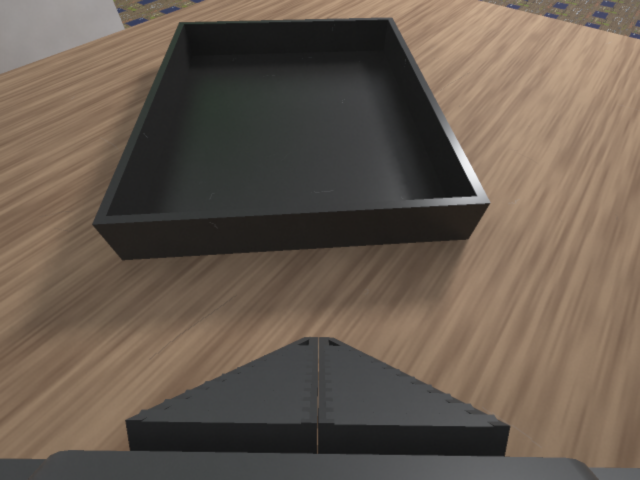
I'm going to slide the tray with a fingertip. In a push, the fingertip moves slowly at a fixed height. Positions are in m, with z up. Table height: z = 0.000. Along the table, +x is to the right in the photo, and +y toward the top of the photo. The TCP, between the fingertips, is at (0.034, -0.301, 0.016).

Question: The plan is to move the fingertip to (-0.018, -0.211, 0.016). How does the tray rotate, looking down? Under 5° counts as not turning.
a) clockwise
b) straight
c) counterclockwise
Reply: a

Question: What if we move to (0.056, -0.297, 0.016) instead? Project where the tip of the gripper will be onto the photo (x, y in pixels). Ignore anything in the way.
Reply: (386, 342)
